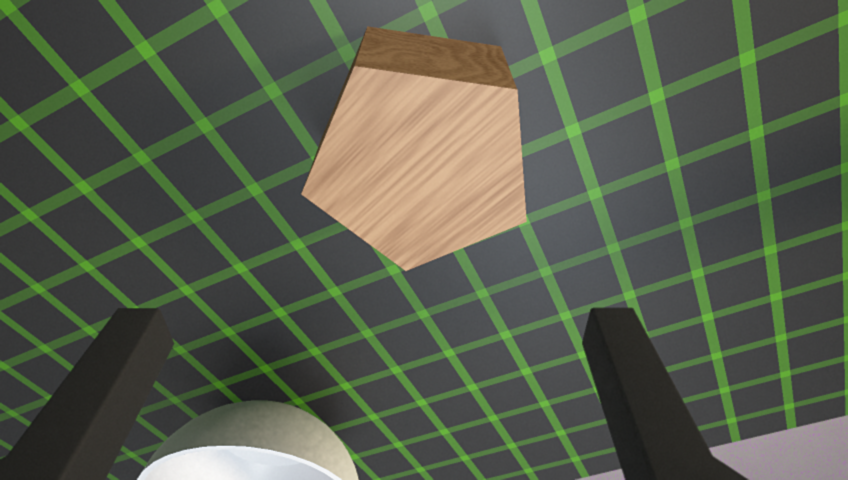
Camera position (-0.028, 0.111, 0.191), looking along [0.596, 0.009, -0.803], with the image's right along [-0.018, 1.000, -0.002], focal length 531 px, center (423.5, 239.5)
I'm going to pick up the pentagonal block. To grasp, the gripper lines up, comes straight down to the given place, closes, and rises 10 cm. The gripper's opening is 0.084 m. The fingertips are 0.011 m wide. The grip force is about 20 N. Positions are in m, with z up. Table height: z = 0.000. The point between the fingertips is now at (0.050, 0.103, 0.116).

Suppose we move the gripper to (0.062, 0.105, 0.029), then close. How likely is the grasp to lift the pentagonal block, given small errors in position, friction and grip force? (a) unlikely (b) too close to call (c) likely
b
